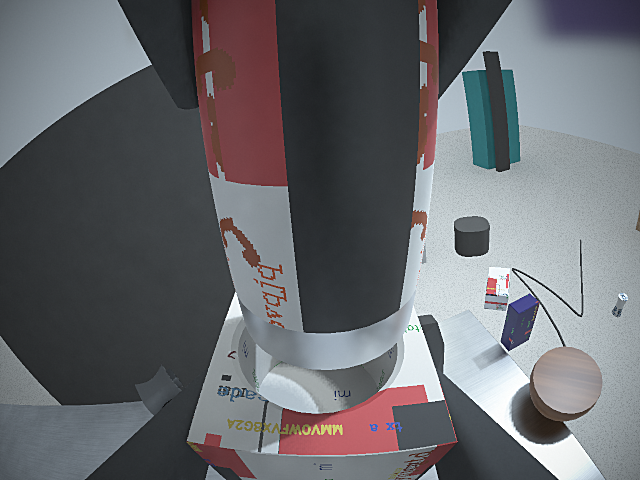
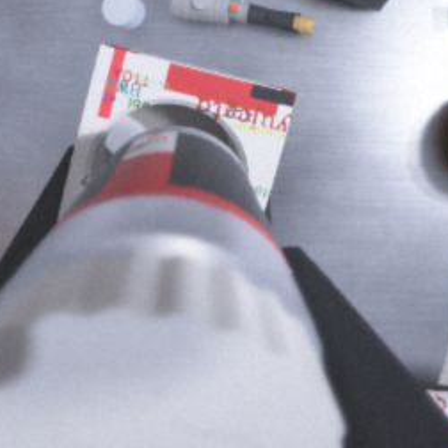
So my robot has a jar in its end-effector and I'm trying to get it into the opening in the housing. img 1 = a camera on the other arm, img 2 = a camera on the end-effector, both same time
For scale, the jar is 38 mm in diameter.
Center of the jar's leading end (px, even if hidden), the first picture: [327, 307]
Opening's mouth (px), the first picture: [317, 338]
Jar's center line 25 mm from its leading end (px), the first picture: [323, 205]
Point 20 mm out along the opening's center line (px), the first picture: [316, 277]
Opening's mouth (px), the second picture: [166, 179]
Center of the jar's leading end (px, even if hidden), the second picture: [174, 198]
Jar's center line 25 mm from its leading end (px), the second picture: [169, 231]
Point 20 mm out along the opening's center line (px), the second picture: [165, 200]
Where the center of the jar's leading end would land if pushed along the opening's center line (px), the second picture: [173, 185]
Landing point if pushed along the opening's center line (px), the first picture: [326, 341]
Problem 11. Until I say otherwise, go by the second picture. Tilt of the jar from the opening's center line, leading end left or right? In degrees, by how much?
2 deg right
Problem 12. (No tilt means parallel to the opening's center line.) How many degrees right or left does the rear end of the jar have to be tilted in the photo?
2° right.
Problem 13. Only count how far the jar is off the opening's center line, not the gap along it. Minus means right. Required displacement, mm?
2.0 mm
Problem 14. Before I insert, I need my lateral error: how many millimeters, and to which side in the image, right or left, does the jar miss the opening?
2.0 mm, right
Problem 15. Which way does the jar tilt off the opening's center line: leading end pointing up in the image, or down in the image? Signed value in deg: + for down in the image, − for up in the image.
0
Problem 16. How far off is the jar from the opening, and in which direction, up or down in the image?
1.7 mm down
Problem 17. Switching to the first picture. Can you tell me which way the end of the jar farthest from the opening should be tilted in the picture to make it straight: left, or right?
Right
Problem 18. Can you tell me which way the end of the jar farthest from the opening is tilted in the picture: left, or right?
Left
